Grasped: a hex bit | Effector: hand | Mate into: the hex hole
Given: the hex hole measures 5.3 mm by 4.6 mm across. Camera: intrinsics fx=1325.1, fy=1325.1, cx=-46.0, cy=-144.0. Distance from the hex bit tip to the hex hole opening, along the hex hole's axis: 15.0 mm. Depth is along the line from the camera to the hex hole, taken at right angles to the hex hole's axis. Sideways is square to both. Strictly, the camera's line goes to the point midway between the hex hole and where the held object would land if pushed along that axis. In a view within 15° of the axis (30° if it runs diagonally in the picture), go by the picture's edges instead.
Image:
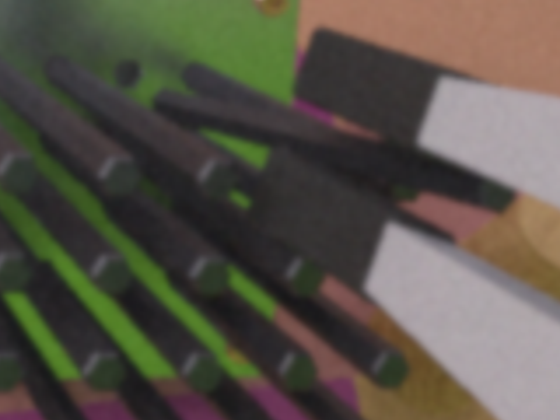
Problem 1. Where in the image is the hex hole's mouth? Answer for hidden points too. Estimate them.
(128, 73)
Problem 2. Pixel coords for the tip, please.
(164, 103)
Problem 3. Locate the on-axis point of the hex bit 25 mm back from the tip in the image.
(260, 128)
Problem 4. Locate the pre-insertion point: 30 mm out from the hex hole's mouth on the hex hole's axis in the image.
(204, 118)
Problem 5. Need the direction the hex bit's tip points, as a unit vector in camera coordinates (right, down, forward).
[-0.33, 0.05, 0.94]
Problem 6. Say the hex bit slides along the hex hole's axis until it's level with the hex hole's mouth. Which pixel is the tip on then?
(129, 82)
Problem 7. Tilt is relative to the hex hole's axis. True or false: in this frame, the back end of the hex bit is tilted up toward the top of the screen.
True
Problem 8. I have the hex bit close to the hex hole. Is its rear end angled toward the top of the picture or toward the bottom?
Top
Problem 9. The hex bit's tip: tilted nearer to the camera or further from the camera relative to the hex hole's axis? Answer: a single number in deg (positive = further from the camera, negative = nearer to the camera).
-4
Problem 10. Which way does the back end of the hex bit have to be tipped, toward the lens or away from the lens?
Toward the lens
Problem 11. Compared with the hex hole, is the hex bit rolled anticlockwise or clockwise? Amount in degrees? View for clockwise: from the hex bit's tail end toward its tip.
Hard to tell from this view: probably between 39 degrees clockwise and 11 degrees clockwise. I'd look again from closer, or from another side.
